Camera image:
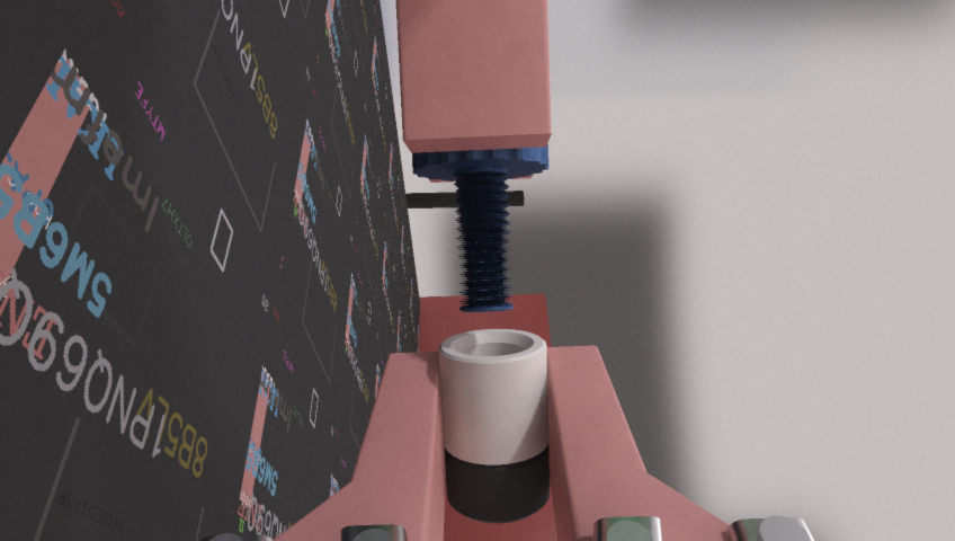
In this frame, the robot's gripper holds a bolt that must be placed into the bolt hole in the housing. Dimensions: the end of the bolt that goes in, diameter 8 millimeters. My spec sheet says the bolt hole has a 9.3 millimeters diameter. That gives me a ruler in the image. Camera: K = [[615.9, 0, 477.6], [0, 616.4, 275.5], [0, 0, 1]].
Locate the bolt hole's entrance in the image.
(492, 343)
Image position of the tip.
(486, 310)
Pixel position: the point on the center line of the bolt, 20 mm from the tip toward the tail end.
(480, 168)
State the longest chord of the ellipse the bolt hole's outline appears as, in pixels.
65 px
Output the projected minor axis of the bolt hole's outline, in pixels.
19 px
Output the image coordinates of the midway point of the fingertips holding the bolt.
(479, 162)
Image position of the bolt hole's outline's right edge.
(524, 341)
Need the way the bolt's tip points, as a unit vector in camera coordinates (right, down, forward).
[0.04, 1.00, 0.01]
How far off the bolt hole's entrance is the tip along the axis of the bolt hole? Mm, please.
4.9 mm
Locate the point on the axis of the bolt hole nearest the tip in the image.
(490, 310)
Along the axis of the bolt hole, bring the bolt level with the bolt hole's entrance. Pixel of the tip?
(487, 343)
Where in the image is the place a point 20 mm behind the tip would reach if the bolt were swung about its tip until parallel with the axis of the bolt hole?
(480, 166)
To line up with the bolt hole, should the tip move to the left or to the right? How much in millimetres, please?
right, 0.6 mm
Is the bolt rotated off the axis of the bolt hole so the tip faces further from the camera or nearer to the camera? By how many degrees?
nearer, 10 degrees
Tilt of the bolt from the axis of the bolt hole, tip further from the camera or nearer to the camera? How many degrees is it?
nearer, 10 degrees
